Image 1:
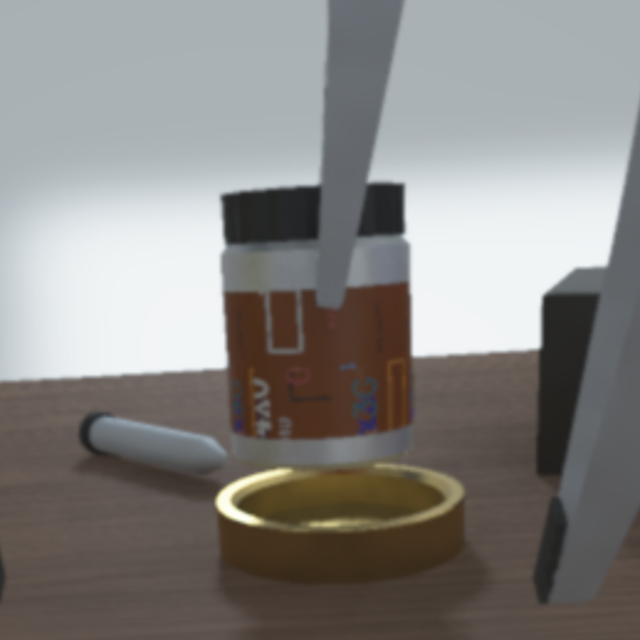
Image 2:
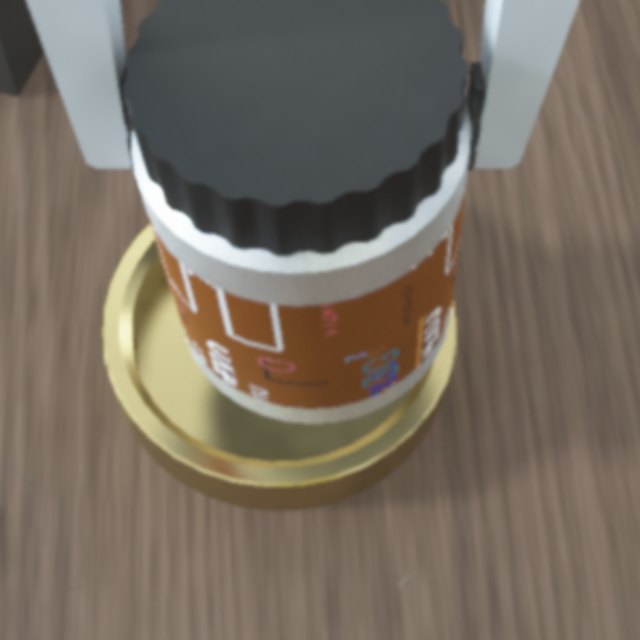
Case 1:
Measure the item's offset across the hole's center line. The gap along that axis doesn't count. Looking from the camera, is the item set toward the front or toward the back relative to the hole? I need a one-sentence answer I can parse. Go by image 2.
It is set toward the front.

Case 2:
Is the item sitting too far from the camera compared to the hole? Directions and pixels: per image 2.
No

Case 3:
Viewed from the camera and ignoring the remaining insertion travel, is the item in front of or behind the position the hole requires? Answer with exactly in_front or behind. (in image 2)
in_front

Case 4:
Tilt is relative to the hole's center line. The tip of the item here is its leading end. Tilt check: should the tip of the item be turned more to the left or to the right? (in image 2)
left

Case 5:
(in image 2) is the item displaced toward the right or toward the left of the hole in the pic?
toward the right

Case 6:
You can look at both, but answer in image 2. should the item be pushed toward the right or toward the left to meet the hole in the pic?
toward the left
